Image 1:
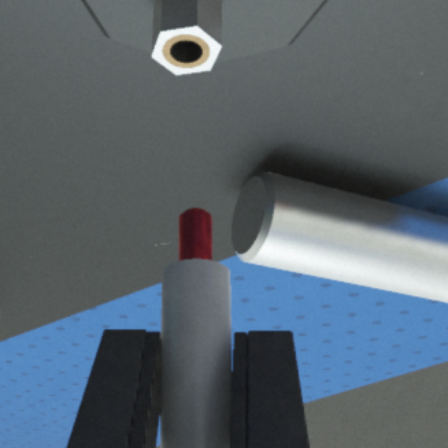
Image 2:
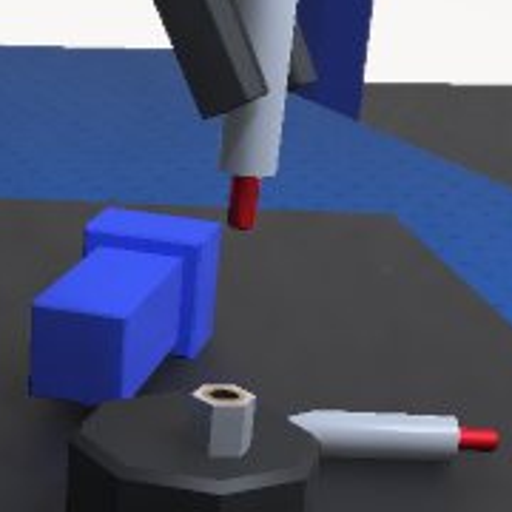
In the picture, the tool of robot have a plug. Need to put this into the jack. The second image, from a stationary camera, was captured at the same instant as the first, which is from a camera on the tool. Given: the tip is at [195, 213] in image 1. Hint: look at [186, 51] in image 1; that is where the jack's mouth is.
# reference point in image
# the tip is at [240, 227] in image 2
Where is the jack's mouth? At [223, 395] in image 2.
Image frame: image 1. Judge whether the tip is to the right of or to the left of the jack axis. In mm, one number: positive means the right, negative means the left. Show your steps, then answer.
Tip at [195, 213], jack at [186, 51]
Gap along the axis ≈ 33.5 mm
Pushed straight in, it lands at [198, 47]
Its miss has a component of 11.9 px to the right
Scale that way ≈ 5.56 px/mm
Offset = 11.9 / 5.56 = 2.1 mm
Answer: 2.1

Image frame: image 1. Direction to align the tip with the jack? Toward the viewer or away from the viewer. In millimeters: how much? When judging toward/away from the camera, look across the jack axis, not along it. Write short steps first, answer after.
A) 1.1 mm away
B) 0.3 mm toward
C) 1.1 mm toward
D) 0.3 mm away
Image 1: tip at [195, 213], jack at [186, 51]
Image 2: tip at [240, 227], jack at [223, 395]
Let g be the gap along the axis, d the offset away from image 1's camera, and s the offset to the right in image 1
s ≈ 2.1 mm
In image 1 it looks 24.7 mm out along the axis: 0.76 g + 0.65 d - 0.01 s = 24.7
In image 2 it looks 32.3 mm out along the axis: 0.94 g - 0.18 d + 0.3 s = 32.3
Solving: g = 33.5 mm, d = -1.1 mm
Answer: A

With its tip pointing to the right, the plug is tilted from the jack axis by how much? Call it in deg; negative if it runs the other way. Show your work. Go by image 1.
Tip at [195, 213]
30 mm back along its center line: [196, 386]
If it were straight, that would be at [192, 385]
The difference has a component of 4.2 px to the right
At about 6.45 px/mm, that's 4.2 / 6.45 = 0.7 mm
Its tail end leans asin(0.7 / 30) = 1° that way, so its tip points to the left
Answer: -1
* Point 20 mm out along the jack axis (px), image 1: [184, 147]
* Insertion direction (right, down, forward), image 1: [0.02, -0.96, 0.29]
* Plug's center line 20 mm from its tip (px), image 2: [252, 122]
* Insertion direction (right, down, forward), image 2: [-0.08, 0.91, 0.42]
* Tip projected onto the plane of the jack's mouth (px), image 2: [224, 390]
